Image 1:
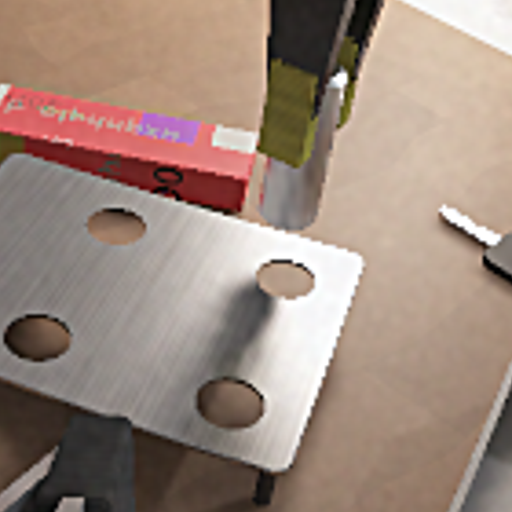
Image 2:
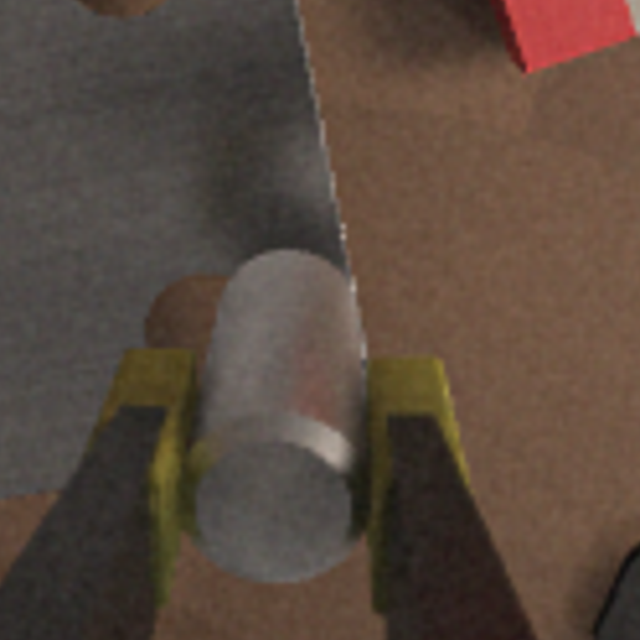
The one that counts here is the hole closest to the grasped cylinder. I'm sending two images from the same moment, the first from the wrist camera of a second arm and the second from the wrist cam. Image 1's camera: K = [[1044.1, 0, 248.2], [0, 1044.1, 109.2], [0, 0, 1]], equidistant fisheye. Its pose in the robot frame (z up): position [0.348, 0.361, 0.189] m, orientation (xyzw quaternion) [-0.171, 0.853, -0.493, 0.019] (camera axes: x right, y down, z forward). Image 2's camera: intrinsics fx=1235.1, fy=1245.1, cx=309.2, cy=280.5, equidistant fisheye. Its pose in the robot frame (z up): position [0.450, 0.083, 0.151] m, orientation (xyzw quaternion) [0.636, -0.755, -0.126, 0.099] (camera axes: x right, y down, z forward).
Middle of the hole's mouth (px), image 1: (286, 278)
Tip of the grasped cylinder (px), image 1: (286, 216)
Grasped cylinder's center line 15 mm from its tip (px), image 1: (294, 178)
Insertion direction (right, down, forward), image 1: [-0.14, 0.85, 0.51]
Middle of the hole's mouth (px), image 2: (208, 335)
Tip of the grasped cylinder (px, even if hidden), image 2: (288, 312)
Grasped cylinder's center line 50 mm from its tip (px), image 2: (275, 485)
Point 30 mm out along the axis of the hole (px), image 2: (187, 420)
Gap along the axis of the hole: 13 mm
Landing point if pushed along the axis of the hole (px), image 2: (291, 281)
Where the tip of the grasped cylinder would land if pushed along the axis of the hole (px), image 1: (280, 248)
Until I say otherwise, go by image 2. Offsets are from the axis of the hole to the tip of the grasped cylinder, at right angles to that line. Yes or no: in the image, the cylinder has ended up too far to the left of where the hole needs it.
No
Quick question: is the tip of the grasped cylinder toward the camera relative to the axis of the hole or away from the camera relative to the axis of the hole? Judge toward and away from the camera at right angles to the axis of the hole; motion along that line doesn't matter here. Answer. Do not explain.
Toward
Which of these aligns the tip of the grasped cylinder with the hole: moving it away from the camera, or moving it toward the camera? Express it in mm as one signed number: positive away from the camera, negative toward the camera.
10
